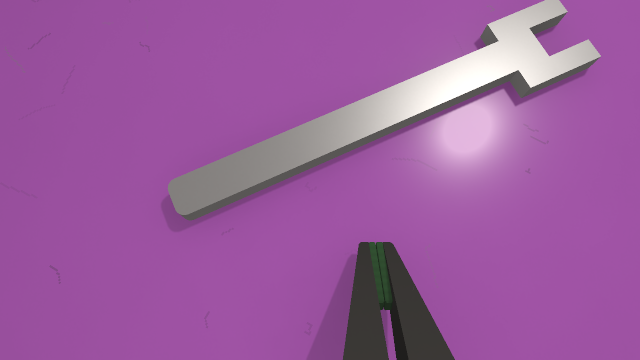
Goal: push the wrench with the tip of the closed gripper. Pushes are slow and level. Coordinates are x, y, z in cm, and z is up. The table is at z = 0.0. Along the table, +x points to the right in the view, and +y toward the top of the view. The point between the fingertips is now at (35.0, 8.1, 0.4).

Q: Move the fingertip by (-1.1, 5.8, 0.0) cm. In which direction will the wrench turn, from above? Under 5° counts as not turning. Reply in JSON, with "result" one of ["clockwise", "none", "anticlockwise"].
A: {"result": "clockwise"}

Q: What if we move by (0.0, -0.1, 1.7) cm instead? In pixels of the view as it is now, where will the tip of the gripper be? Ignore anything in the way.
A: (382, 239)
